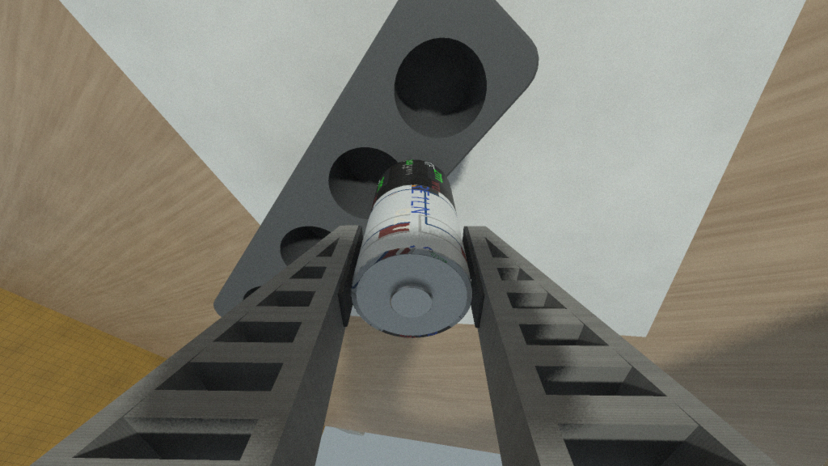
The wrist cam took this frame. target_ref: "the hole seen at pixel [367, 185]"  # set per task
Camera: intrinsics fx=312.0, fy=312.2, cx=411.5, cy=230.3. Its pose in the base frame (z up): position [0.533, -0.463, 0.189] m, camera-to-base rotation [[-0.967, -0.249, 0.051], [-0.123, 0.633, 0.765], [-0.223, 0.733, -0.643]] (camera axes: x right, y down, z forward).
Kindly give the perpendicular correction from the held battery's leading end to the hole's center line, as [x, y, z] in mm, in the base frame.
[16.0, -0.7, 2.6]
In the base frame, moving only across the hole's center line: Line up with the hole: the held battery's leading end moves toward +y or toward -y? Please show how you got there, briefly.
Move to the right ≈ -16.2 mm, along [-0.99, 0.04, -0.16]
Move away from the viewer ≈ 0.0 mm, along [-0.01, 0.95, 0.31]
y: -16.2 × 0.04 + 0.0 × 0.95 = -0.6 mm
Answer: -y
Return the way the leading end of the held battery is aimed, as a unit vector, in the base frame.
[0.16, 0.31, -0.94]
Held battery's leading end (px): (413, 195)
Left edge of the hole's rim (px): (328, 179)
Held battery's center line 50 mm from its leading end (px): (411, 298)
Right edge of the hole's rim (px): (406, 192)
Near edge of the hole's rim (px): (372, 147)
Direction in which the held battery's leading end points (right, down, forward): [0.02, -0.53, 0.85]
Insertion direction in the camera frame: [0.01, -0.54, 0.84]
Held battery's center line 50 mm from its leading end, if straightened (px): (413, 299)
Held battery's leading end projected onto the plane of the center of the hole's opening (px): (414, 193)
